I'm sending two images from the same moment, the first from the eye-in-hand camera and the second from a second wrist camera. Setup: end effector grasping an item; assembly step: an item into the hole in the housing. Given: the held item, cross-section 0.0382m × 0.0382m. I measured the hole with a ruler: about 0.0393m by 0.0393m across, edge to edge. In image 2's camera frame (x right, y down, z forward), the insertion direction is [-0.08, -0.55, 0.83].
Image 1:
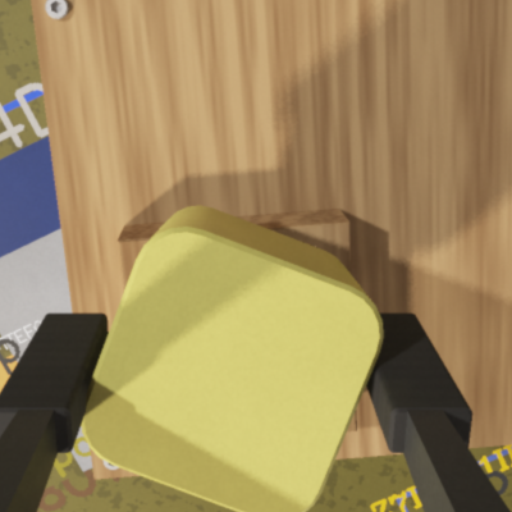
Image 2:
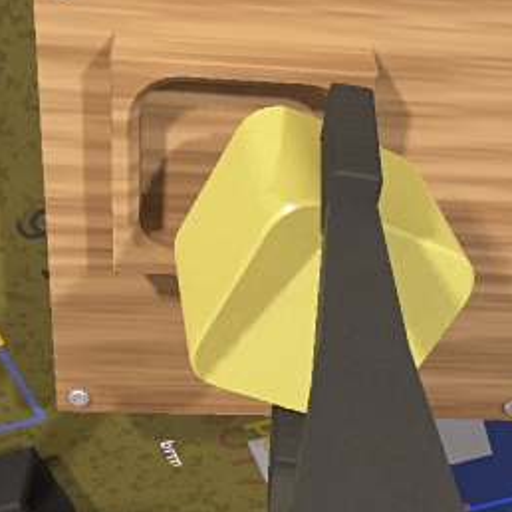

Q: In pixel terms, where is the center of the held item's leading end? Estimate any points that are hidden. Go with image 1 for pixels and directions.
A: (233, 319)

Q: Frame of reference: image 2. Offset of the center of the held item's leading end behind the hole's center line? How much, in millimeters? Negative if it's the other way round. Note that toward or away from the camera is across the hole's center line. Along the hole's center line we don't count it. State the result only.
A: -0.5

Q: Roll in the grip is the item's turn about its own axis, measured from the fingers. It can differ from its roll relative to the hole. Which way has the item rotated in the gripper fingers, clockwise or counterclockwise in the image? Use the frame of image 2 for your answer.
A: Clockwise

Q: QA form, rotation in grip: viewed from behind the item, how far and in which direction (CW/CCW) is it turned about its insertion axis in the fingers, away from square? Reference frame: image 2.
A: 20.8° CW

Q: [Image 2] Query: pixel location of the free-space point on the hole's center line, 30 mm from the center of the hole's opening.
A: (238, 270)

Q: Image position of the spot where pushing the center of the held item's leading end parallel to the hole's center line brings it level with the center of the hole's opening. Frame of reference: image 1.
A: (231, 293)

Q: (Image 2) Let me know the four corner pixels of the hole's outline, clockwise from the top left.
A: (138, 83), (349, 96), (328, 262), (137, 255)

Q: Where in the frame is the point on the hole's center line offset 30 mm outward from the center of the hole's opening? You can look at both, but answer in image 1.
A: (250, 411)

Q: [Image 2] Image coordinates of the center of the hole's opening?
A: (239, 178)

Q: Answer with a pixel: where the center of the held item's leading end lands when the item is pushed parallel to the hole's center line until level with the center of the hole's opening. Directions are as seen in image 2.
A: (295, 174)

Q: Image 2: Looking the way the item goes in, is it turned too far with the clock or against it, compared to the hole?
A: With it

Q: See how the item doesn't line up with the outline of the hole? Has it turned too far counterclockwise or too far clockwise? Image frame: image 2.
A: clockwise

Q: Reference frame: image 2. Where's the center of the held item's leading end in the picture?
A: (298, 215)

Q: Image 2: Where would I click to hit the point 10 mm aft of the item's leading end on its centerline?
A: (308, 244)

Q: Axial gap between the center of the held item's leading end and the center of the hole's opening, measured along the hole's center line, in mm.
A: 14.3 mm

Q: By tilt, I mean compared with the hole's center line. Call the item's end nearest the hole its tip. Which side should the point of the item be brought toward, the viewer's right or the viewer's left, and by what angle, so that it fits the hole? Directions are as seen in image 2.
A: The viewer's right, 7.8°

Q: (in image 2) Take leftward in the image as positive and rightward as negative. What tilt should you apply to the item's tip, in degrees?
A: -7.8°

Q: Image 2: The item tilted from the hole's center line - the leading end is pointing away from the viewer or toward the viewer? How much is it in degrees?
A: Away, 1.6°

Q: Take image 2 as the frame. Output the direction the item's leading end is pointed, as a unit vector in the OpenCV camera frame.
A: [-0.22, -0.52, 0.83]

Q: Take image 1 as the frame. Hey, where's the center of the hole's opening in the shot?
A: (241, 340)

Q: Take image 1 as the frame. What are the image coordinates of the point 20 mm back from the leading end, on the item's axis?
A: (231, 351)
